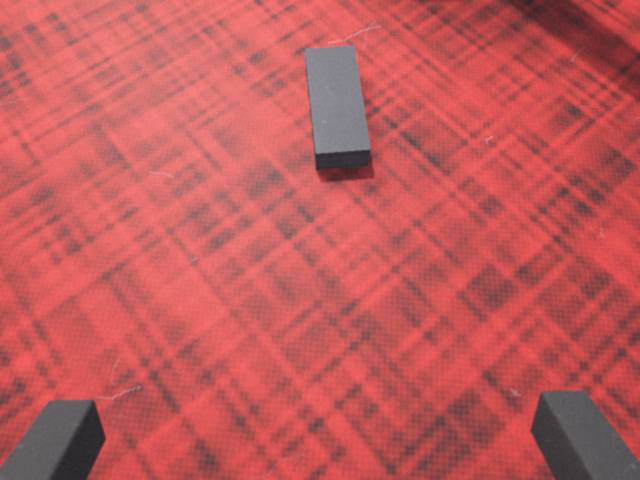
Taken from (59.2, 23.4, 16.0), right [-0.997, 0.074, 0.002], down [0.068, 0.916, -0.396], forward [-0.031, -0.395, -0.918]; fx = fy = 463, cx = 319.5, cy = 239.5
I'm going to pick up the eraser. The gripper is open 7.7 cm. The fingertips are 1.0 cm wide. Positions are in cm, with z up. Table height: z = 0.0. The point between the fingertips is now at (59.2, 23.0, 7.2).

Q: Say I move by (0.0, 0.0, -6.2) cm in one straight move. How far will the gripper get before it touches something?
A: All the way

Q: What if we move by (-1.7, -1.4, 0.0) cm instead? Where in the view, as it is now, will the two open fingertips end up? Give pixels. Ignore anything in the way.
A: (201, 333) and (605, 326)

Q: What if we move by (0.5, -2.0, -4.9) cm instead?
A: (163, 354) and (428, 350)

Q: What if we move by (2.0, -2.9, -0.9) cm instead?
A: (39, 287) and (391, 281)
